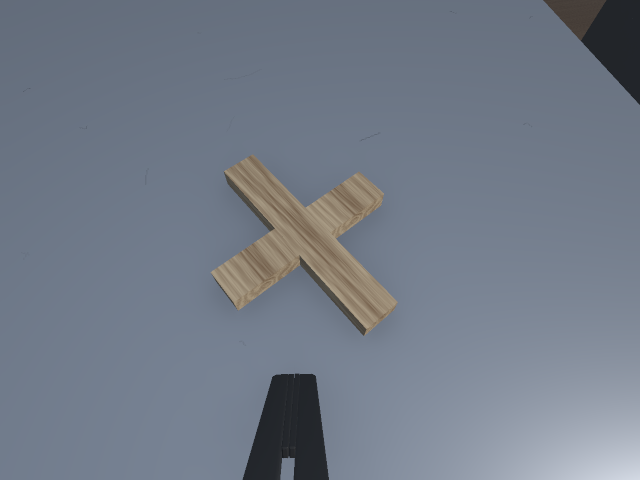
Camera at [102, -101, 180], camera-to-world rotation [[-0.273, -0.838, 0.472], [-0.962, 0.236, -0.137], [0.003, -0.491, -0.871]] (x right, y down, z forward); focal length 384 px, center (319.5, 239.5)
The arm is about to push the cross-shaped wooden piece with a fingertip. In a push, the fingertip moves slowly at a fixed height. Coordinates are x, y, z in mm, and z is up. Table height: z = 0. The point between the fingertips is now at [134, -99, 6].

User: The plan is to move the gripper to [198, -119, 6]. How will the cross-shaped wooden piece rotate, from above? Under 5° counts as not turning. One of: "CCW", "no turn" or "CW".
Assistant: no turn

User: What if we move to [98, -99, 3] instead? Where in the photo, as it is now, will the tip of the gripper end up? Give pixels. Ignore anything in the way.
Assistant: [316, 471]

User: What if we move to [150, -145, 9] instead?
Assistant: [380, 313]
